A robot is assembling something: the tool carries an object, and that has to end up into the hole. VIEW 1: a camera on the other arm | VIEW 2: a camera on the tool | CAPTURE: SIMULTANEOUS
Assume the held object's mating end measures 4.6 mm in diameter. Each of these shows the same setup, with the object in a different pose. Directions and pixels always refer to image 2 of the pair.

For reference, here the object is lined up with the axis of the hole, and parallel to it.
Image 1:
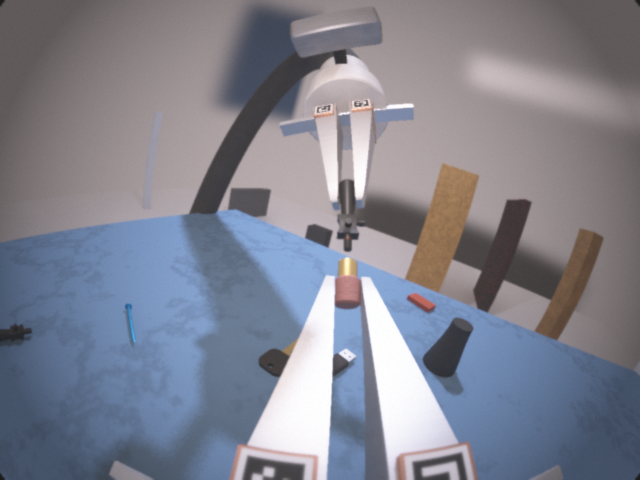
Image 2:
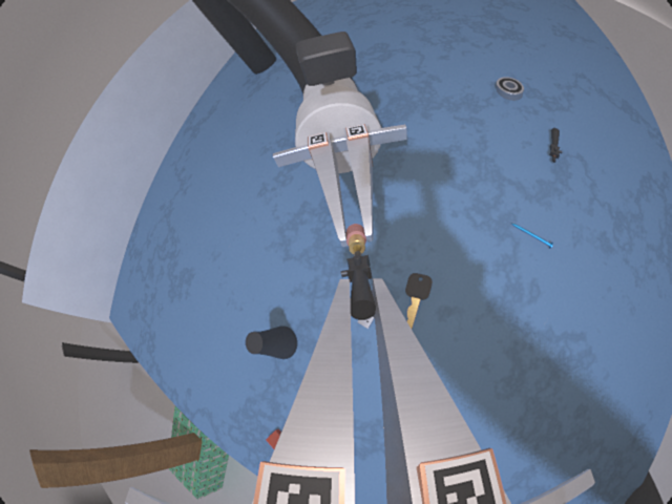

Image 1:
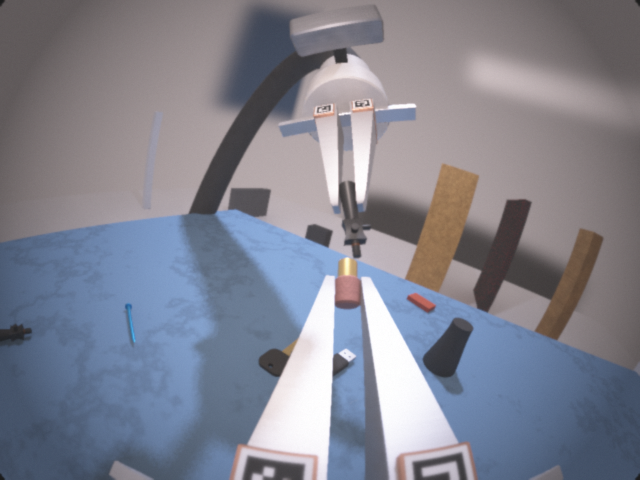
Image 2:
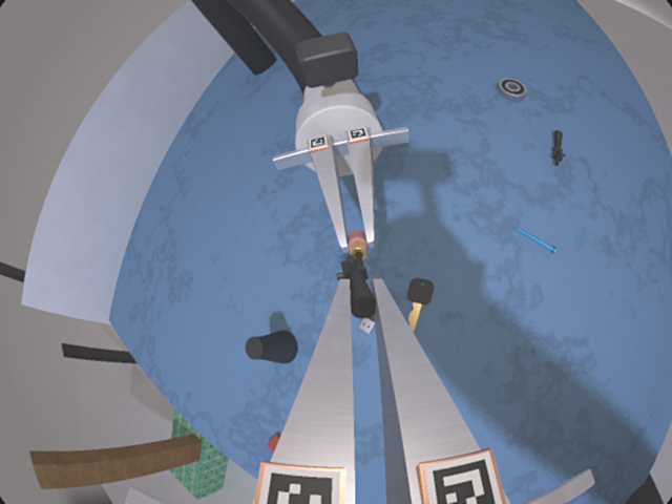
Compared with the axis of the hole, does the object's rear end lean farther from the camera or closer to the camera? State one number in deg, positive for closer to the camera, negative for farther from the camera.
3.7
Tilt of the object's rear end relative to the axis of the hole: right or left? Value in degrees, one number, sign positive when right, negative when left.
6.0
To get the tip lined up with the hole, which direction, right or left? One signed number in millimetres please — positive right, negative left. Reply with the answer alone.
5
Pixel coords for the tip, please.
[350, 257]
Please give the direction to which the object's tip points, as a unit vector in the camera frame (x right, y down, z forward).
[-0.07, -0.42, 0.91]
